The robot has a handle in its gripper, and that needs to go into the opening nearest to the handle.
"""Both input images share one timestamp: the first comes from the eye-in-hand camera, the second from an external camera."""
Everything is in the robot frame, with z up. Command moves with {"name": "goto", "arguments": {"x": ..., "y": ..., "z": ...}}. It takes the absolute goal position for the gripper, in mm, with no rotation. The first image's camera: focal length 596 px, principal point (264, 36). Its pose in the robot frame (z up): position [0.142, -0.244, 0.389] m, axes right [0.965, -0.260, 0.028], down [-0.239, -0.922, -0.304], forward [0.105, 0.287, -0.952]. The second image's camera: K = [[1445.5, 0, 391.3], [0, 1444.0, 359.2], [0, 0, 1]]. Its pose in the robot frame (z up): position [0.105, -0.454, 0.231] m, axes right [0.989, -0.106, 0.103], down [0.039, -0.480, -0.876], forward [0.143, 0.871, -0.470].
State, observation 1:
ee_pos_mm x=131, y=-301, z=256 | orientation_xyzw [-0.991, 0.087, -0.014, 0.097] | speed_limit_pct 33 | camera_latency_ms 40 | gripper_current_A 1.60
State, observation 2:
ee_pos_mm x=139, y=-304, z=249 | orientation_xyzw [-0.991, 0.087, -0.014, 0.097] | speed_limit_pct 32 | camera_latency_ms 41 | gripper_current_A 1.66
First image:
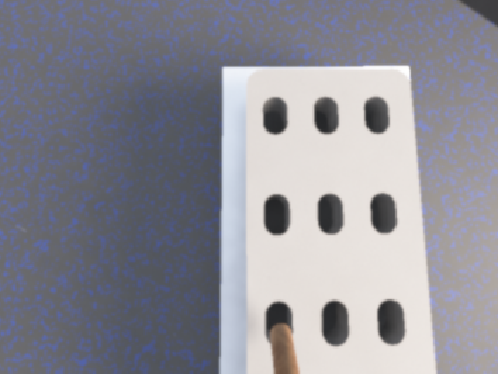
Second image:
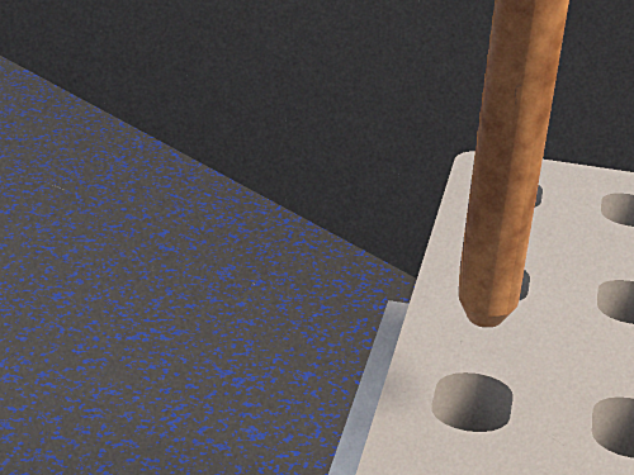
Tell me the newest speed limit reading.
32%
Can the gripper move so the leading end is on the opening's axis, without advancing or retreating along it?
{"name": "goto", "arguments": {"x": 140, "y": -301, "z": 249}}
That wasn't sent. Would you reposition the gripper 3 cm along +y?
{"name": "goto", "arguments": {"x": 139, "y": -274, "z": 249}}
